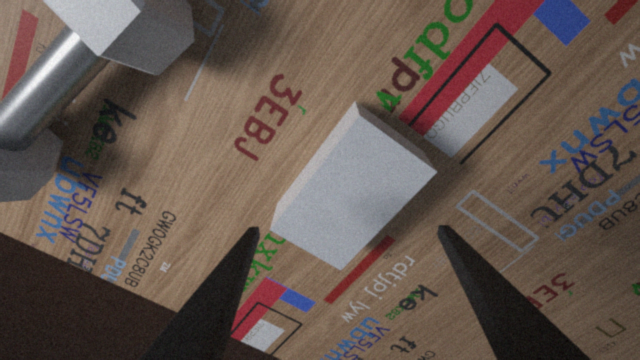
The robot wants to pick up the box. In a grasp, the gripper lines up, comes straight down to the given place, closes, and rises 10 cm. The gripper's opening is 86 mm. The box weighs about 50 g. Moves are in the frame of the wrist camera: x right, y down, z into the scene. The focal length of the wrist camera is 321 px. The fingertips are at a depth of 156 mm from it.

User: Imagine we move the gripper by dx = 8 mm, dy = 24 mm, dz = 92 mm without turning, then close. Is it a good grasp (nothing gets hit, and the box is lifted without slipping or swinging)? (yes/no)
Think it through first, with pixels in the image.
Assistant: Open fingertips: (291, 243) and (403, 242)
Their height above the table: 12 mm
Way in: clear.
The fingers overlap it by 22 mm from their tips.
They meet a corner or a slope.
That's too steep for friction to hold.
Answer: no
